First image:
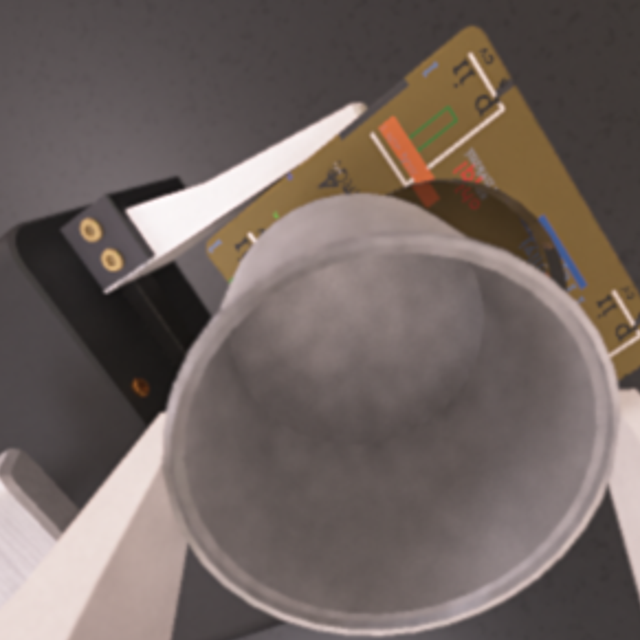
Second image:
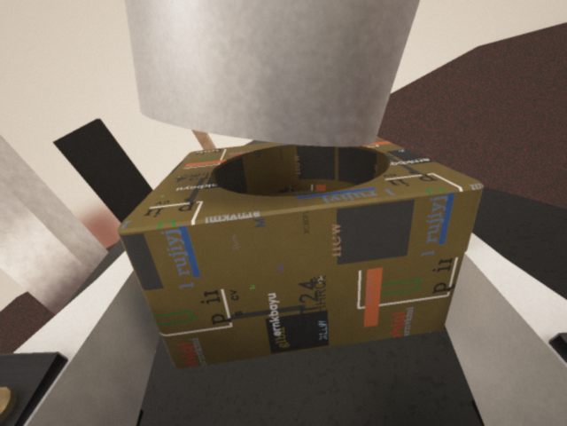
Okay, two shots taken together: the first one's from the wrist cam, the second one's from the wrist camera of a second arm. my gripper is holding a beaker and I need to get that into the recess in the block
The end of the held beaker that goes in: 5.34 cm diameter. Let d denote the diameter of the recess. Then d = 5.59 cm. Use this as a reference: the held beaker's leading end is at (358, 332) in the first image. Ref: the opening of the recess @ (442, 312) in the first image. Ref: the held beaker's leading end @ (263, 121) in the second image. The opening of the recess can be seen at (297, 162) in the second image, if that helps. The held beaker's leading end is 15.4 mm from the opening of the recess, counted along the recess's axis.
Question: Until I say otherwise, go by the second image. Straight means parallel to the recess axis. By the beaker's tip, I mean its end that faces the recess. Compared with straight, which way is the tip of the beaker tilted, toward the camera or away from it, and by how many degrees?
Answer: Toward the camera, 1.6°
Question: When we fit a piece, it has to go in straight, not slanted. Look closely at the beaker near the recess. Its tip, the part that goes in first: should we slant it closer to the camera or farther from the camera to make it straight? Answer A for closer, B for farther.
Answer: B
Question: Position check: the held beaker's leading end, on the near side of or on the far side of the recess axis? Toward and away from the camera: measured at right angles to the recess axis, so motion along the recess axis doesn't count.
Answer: near side
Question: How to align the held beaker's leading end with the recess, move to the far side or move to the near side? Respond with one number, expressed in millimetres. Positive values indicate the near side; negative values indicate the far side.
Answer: -16.2
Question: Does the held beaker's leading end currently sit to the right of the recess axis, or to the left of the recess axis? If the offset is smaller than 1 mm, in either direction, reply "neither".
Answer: left
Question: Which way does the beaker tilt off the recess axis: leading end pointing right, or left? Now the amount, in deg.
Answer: left, 12.6°
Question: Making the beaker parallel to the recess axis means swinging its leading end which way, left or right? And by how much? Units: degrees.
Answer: right, 12.6°
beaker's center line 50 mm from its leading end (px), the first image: (395, 458)
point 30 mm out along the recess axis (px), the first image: (455, 338)
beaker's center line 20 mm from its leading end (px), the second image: (272, 24)
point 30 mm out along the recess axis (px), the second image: (290, 55)
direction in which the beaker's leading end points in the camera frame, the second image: [-0.13, 0.90, 0.41]
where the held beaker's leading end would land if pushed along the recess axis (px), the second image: (270, 181)
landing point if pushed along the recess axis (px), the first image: (361, 319)
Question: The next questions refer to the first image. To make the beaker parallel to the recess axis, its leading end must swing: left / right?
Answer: right
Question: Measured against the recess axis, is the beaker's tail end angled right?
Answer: yes
